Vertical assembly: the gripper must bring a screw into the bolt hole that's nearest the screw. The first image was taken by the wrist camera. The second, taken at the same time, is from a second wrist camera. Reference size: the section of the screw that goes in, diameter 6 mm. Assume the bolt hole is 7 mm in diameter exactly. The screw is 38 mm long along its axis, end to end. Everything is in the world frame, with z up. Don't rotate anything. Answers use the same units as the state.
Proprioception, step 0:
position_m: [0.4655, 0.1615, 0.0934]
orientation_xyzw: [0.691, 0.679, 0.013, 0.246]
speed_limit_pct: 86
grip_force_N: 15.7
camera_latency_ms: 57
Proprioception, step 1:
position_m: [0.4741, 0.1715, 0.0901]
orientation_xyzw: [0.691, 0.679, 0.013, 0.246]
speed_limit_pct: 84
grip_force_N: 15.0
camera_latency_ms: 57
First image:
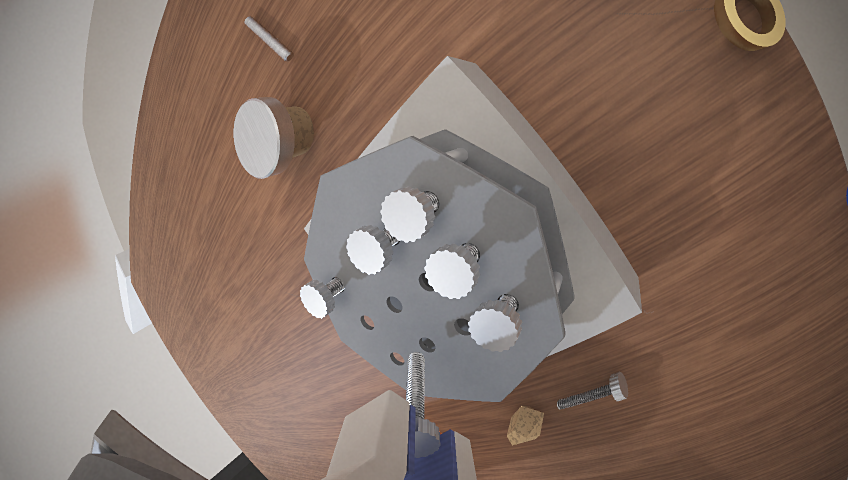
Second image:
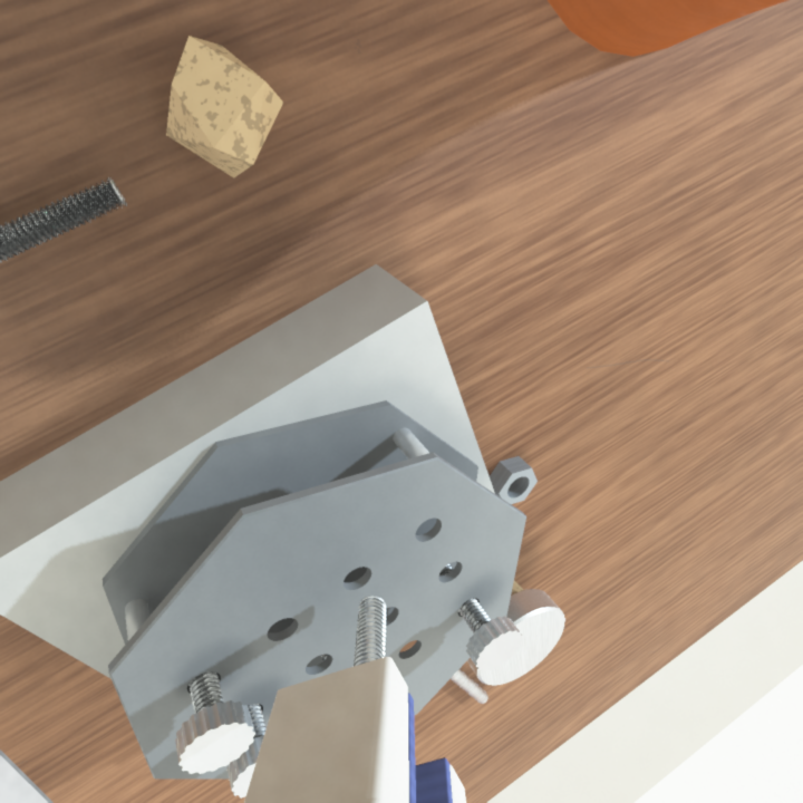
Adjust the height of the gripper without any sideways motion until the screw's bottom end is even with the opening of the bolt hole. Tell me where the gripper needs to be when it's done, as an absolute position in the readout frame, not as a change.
[0.4741, 0.1715, 0.0821]

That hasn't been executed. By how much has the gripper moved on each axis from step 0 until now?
[0.0086, 0.0100, -0.0033]

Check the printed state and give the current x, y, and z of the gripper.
[0.4741, 0.1715, 0.0901]
